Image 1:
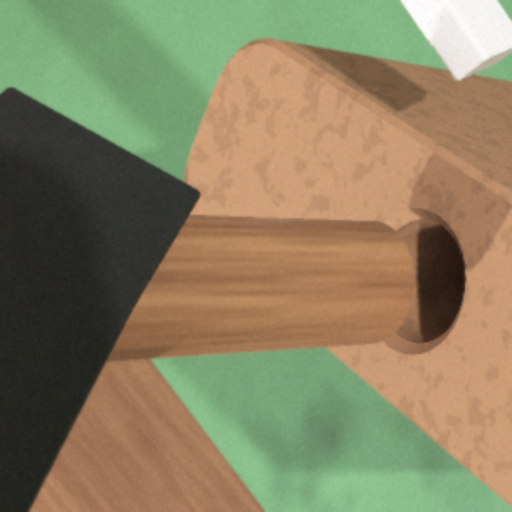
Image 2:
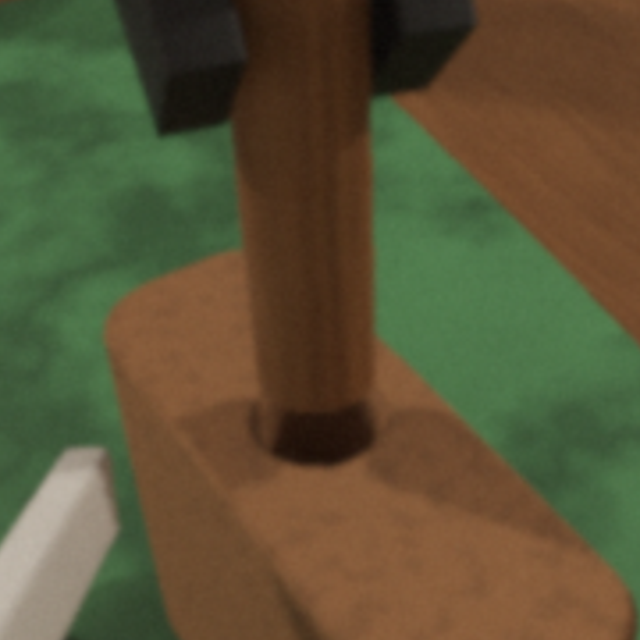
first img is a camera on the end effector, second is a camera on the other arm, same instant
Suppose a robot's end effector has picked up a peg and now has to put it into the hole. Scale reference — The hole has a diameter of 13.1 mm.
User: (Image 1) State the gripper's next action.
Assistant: It's lined up and straight, so slide it straight in.
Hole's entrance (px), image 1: (412, 280)
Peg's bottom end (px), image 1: (369, 281)
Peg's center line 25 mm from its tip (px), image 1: (166, 285)
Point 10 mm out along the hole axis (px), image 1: (343, 281)
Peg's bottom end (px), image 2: (316, 371)
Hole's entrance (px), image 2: (319, 416)
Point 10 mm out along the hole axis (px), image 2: (314, 345)
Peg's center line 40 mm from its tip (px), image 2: (295, 18)
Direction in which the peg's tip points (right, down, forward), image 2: [0.01, 0.66, 0.75]
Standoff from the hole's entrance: 0.63 cm
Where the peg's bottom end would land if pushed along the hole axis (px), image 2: (319, 415)
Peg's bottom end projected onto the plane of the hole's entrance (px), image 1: (412, 281)
